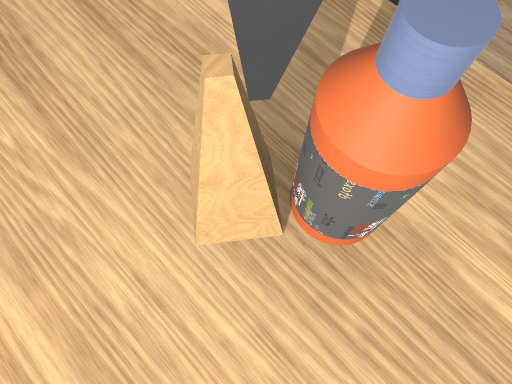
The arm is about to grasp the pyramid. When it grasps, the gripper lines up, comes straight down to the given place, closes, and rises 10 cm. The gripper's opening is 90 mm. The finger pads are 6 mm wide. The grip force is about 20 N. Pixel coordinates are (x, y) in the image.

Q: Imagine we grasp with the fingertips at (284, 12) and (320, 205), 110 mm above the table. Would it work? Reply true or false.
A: false
